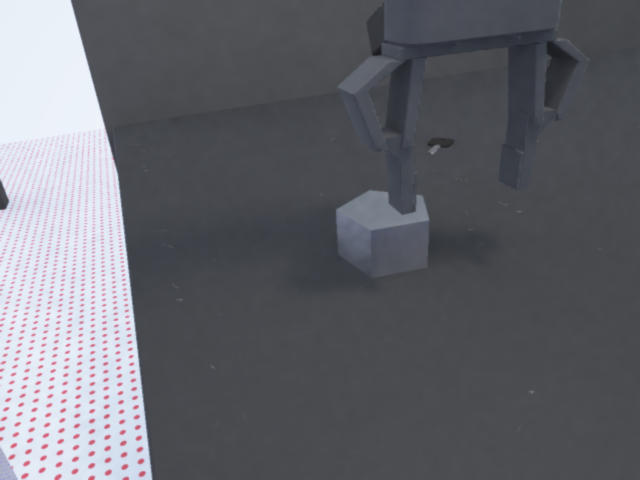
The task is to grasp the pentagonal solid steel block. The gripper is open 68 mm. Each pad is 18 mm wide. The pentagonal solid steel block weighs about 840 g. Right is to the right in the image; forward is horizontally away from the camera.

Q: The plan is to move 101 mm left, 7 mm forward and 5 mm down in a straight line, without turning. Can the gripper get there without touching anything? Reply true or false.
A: true
